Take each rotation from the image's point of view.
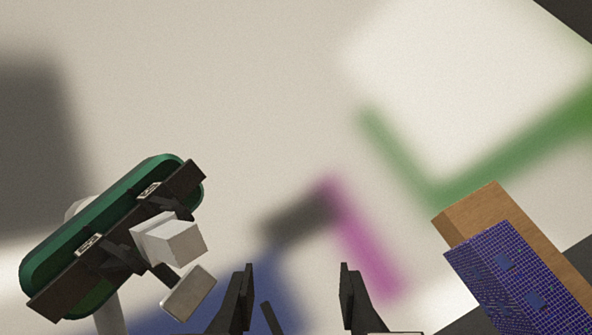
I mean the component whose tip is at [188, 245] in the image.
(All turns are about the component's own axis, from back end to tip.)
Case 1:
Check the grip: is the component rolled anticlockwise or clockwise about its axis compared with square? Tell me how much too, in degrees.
clockwise, 19 deg

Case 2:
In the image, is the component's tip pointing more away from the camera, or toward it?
toward
